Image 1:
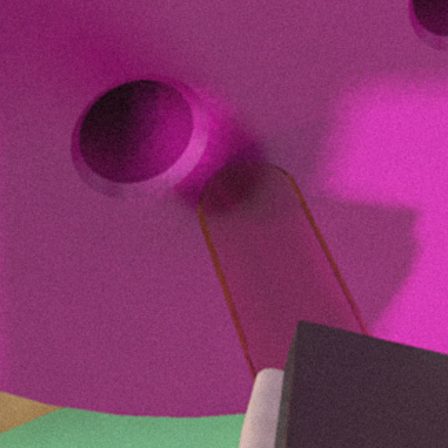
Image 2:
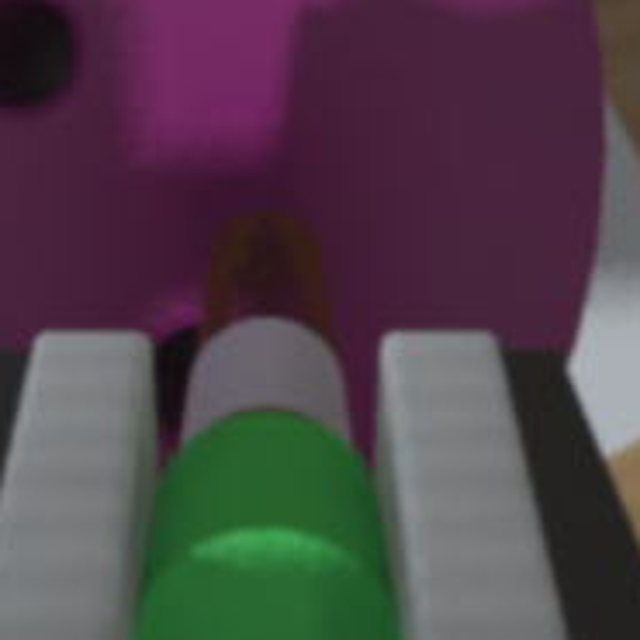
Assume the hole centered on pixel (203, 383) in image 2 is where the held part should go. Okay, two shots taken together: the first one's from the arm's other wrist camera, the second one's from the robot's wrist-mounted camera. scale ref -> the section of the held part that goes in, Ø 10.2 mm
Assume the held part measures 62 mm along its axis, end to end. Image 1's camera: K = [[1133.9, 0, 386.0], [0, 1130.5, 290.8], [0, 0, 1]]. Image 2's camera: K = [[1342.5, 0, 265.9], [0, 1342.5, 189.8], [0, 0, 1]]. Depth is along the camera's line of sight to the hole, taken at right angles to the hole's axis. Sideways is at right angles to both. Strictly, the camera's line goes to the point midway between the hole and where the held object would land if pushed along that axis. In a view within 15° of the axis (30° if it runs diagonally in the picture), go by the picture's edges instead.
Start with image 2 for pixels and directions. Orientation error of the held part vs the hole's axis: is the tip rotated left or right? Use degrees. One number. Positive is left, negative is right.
-1
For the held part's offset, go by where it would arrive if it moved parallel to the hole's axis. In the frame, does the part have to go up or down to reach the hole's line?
It has to go down in the frame.
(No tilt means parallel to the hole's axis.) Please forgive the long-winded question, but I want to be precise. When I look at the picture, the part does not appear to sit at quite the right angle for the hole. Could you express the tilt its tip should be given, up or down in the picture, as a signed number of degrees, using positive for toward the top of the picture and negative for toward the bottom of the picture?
-12°
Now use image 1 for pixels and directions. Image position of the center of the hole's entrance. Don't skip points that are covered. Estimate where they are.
[141, 139]
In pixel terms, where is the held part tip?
[248, 202]
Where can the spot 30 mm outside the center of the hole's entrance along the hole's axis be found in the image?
[280, 343]
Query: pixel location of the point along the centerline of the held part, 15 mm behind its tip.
[284, 290]
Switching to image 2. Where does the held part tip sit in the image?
[266, 263]
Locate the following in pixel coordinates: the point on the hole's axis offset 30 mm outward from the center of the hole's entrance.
[193, 455]
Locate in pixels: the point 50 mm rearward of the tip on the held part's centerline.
[266, 529]
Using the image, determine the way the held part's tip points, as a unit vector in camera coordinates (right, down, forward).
[0.00, -0.23, 0.97]
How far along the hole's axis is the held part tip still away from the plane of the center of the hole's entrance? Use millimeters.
2.3 mm
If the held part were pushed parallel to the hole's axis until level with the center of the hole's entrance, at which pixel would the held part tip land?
[265, 261]
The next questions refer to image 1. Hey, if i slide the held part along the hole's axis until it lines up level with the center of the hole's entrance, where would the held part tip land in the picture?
[238, 190]
